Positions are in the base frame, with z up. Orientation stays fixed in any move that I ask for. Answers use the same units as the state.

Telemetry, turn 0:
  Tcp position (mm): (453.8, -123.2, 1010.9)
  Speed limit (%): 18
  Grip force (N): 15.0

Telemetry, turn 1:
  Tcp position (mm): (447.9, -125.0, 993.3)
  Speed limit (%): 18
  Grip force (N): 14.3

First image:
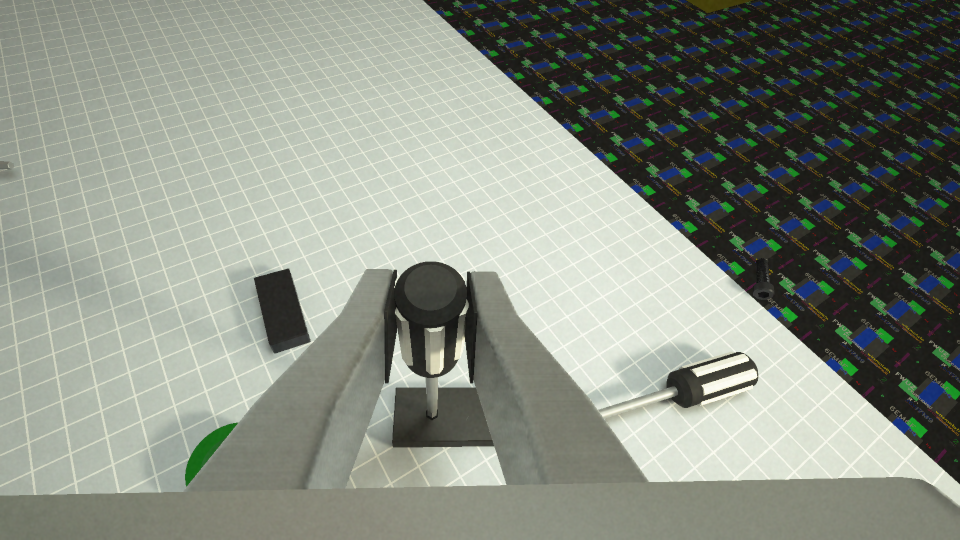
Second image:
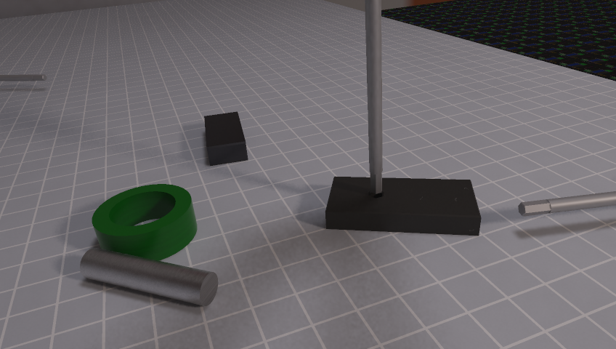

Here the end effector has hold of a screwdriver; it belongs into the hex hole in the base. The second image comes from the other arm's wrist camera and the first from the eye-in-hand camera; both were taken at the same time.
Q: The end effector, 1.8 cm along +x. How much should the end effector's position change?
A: (18.0, 0.0, 0.0)

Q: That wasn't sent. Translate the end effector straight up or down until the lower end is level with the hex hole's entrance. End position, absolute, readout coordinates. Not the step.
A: (447.9, -125.0, 991.8)

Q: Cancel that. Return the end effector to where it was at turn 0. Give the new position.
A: (453.8, -123.2, 1010.9)
